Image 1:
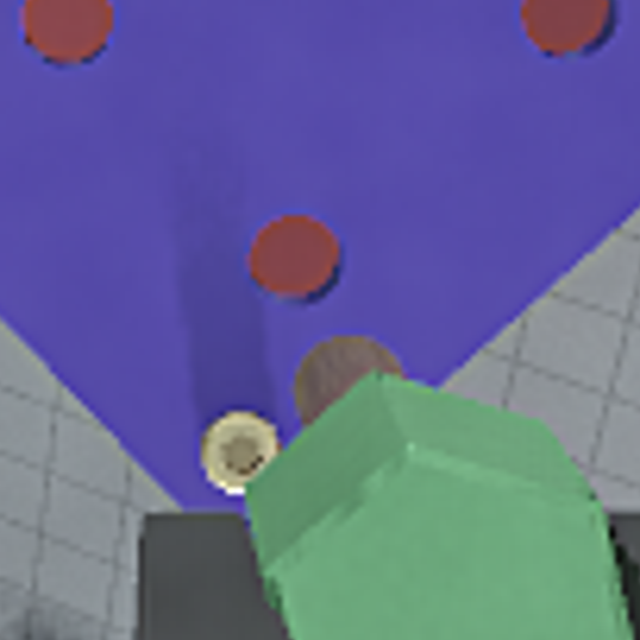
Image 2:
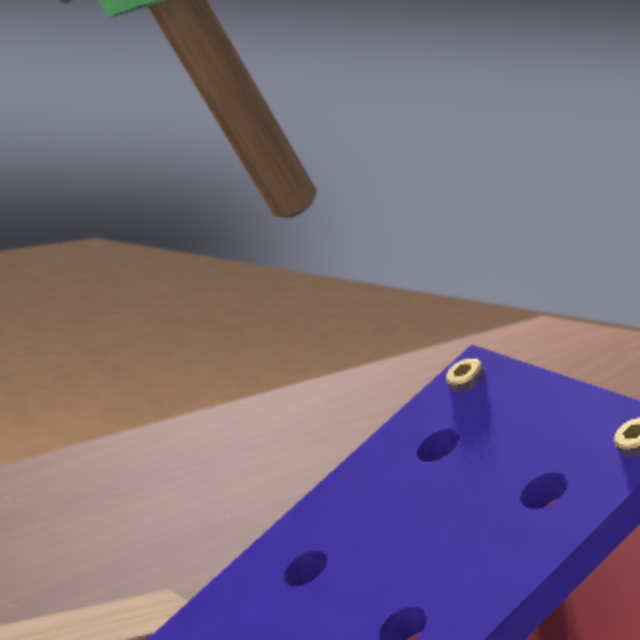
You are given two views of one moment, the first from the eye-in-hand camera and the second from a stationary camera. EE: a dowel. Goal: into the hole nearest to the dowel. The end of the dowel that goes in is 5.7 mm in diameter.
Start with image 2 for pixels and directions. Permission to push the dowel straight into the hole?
Yes. It's lined up and straight, so push it straight in.
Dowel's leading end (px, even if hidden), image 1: x=348, y=386
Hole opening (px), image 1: x=295, y=261
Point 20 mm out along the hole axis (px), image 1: x=321, y=320
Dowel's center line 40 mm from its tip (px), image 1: x=443, y=612
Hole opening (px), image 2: x=438, y=445
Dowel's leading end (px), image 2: x=297, y=207
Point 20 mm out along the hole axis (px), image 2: x=366, y=323
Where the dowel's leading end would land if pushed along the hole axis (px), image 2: x=438, y=444
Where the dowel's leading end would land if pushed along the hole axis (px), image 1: x=296, y=262
